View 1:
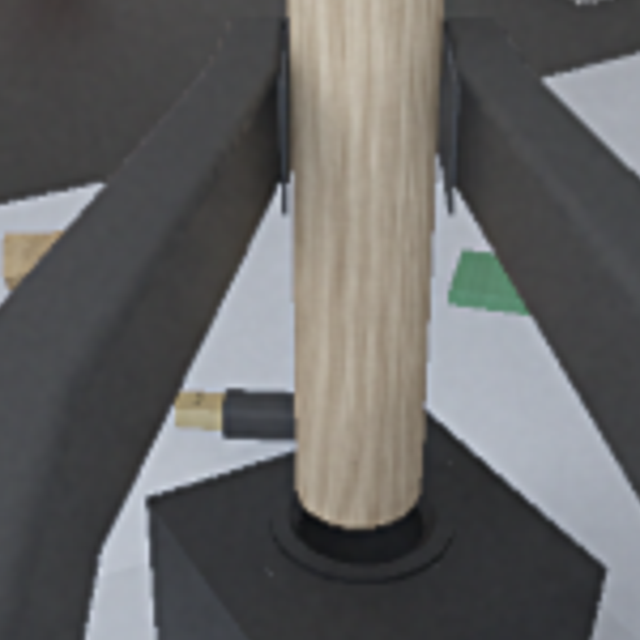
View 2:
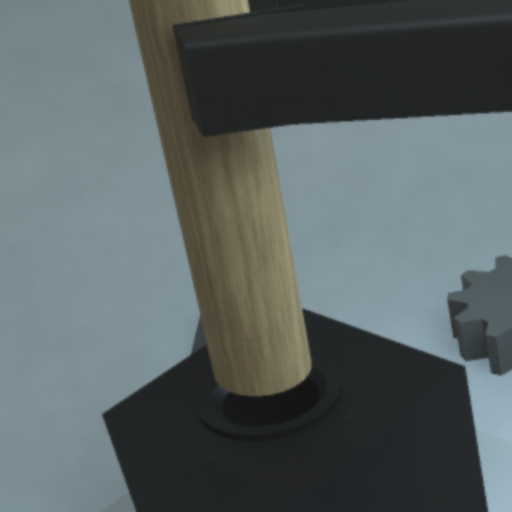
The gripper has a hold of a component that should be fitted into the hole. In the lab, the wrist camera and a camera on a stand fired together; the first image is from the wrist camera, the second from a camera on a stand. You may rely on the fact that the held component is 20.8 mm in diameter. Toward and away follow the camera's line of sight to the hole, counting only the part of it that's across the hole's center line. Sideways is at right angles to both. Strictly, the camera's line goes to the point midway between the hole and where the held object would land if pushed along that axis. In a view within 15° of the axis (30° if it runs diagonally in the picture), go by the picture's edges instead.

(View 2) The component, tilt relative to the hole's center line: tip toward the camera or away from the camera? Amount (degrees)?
away, 1.4°
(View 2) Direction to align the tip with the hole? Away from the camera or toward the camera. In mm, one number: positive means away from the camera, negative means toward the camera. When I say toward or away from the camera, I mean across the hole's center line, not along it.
0.9
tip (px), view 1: [358, 484]
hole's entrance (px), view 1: [362, 514]
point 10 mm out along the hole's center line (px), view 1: [365, 471]
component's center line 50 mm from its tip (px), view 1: [363, 237]
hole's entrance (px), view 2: [268, 392]
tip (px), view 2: [263, 368]
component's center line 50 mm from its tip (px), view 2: [221, 160]
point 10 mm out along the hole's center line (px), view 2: [258, 355]
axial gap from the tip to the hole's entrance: 7.1 mm
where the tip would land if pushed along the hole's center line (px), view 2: [269, 394]
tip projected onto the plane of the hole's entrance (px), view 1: [357, 514]
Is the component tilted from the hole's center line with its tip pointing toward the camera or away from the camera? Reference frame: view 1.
away
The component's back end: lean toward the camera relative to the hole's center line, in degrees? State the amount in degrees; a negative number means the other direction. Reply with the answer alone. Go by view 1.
2.6
